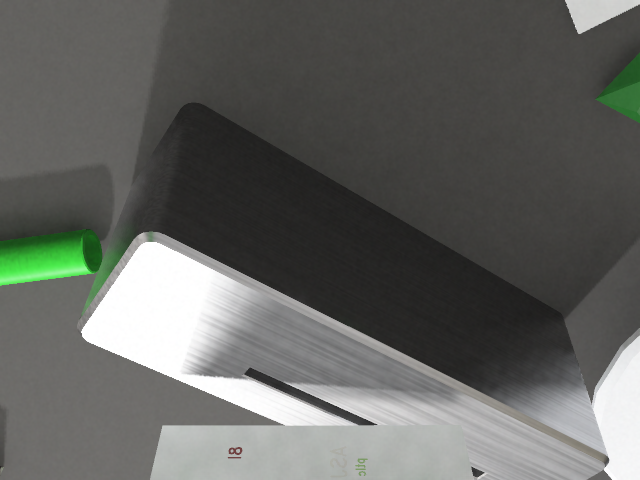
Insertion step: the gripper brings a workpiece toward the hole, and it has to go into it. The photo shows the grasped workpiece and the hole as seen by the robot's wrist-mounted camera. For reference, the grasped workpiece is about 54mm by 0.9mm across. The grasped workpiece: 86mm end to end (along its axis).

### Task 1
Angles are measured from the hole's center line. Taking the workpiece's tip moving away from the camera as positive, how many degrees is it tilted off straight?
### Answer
7°
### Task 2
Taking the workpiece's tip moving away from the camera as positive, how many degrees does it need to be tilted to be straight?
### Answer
-7°
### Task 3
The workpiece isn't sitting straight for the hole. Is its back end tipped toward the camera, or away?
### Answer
Toward
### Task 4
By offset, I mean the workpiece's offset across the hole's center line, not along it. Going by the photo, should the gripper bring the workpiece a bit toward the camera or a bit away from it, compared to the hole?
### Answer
A bit away from the camera, 5.6 mm.
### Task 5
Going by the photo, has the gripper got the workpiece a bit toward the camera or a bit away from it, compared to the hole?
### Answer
A bit toward the camera, 5.6 mm.
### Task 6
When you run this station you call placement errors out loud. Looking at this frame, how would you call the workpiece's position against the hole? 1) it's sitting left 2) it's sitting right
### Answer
1
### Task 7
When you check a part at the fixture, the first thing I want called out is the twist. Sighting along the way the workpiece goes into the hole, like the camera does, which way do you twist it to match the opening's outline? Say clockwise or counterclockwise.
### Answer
clockwise
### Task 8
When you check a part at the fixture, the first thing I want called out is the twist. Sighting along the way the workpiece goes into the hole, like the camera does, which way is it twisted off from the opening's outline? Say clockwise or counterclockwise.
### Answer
counterclockwise
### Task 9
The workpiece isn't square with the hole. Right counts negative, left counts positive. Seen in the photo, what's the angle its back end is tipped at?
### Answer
-2°
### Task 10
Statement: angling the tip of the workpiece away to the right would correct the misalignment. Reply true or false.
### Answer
true
